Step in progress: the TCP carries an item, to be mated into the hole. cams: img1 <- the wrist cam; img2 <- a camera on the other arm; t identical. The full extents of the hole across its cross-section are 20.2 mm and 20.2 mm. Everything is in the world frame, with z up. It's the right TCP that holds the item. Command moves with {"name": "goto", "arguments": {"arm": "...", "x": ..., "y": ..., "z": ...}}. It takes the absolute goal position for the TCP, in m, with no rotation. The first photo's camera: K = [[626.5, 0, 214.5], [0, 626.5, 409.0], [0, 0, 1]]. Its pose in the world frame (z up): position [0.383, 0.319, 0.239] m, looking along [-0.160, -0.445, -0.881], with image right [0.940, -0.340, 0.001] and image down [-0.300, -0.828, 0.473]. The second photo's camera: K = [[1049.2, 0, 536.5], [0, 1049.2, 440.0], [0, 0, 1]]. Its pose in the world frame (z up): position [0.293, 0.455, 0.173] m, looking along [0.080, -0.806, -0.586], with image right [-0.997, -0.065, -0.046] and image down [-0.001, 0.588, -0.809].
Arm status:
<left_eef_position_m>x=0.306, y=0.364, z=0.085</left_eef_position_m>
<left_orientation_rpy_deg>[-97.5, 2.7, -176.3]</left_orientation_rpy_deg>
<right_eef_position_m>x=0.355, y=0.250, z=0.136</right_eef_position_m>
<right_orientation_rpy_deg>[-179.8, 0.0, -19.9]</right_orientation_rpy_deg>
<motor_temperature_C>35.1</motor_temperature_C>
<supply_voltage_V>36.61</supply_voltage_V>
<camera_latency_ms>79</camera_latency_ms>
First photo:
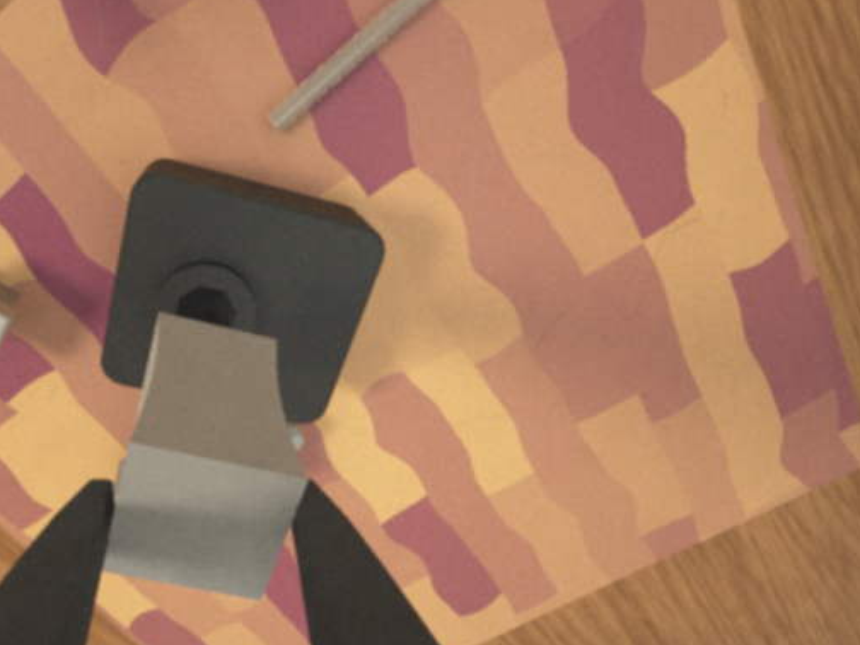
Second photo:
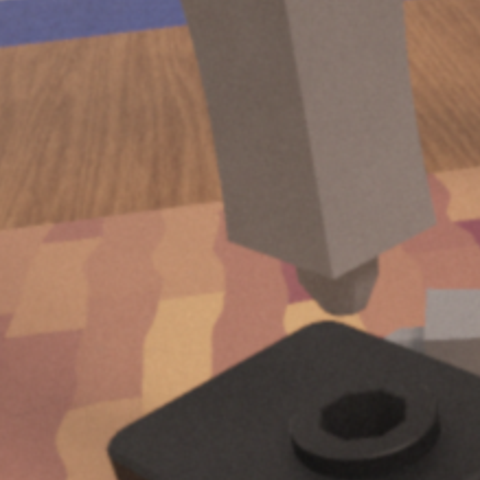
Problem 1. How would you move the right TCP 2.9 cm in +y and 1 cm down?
{"name": "goto", "arguments": {"arm": "right", "x": 0.355, "y": 0.279, "z": 0.126}}
